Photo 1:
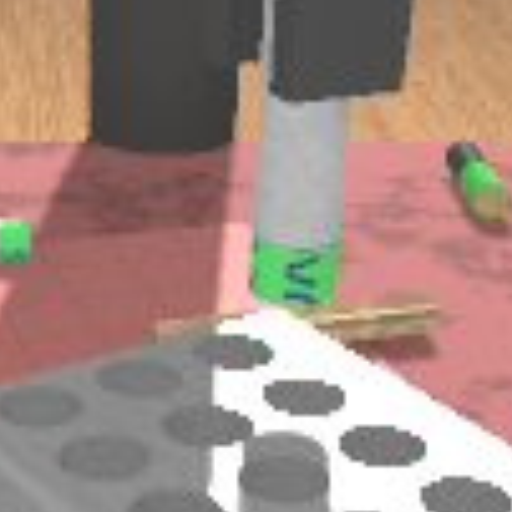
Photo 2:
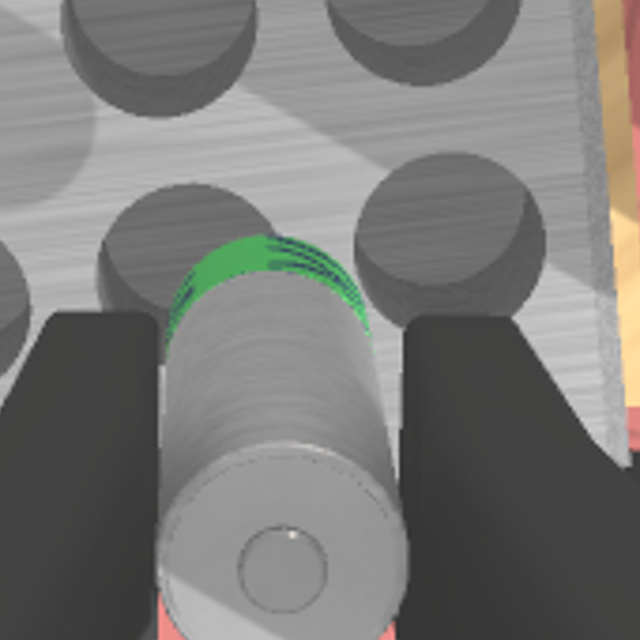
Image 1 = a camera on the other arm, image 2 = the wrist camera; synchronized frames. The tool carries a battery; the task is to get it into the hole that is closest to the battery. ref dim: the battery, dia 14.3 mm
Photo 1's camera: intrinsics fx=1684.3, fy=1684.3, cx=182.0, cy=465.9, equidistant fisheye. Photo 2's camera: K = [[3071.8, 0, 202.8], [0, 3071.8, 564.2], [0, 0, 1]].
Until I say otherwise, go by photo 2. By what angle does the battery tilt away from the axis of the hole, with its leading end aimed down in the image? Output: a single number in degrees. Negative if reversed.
0.0
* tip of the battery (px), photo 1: (292, 291)
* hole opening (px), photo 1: (304, 396)
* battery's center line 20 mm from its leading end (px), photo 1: (299, 177)
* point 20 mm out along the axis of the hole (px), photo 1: (312, 287)
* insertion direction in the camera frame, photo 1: [-0.03, 0.87, 0.50]
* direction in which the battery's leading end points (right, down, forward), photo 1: [-0.03, 0.87, 0.50]
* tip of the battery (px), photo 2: (267, 331)
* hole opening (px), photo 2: (191, 277)
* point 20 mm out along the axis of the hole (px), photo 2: (189, 347)
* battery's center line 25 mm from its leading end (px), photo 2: (274, 434)
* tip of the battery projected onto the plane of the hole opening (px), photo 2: (264, 273)
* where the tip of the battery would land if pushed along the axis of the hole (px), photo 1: (285, 383)

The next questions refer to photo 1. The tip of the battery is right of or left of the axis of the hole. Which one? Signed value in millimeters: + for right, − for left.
-3.4

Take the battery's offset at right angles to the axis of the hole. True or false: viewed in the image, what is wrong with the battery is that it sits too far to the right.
False

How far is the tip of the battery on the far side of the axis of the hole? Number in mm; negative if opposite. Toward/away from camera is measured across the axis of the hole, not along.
4.5
